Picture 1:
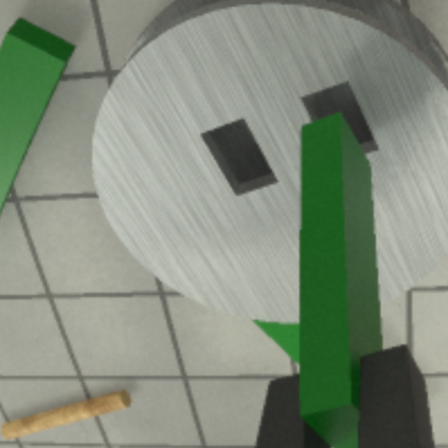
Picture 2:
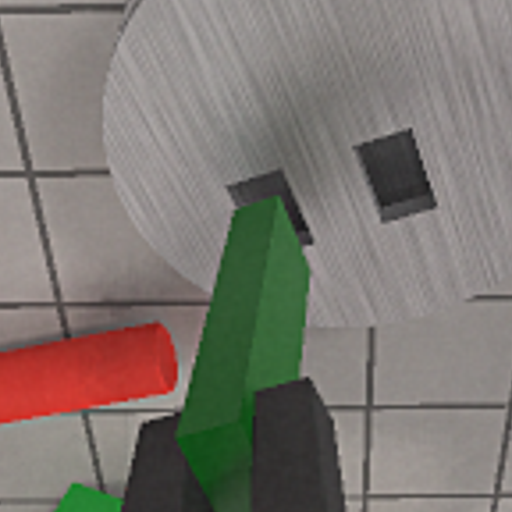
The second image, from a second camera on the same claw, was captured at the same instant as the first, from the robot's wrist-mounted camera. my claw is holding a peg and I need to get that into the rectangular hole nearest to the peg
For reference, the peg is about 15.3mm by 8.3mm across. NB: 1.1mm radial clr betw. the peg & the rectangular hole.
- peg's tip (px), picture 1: (336, 145)
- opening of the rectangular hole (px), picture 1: (340, 123)
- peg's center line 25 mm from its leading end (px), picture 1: (339, 240)
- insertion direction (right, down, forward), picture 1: [0.00, -0.69, 0.73]
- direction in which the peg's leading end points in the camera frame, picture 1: [-0.06, -0.81, 0.58]
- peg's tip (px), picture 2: (272, 240)
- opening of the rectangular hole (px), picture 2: (271, 215)
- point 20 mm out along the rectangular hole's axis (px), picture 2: (269, 288)
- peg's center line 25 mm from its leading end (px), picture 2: (259, 314)
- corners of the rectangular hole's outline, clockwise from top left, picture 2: (225, 186), (281, 168), (315, 243), (262, 259)
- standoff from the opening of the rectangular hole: 7.6 mm
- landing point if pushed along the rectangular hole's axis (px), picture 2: (273, 213)
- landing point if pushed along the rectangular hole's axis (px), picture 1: (338, 125)

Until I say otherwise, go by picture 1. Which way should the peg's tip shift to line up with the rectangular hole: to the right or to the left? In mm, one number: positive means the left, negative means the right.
-0.3

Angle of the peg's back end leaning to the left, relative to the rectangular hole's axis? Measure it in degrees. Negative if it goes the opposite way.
-5

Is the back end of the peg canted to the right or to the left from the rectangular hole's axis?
right

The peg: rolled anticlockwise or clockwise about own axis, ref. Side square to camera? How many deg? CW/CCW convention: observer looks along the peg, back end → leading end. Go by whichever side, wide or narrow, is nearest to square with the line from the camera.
anticlockwise, 23°

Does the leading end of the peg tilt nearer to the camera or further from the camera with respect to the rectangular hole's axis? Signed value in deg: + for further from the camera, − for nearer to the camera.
-10

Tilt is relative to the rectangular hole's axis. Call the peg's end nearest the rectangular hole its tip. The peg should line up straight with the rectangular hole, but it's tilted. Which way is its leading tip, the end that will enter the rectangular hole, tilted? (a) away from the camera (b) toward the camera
b

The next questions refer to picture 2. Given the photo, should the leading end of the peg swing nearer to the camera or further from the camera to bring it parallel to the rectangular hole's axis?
nearer

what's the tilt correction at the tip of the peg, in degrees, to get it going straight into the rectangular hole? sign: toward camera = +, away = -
+11°

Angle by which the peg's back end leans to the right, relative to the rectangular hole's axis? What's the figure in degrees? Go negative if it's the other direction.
-4

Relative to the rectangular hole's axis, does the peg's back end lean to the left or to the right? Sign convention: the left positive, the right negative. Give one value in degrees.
4
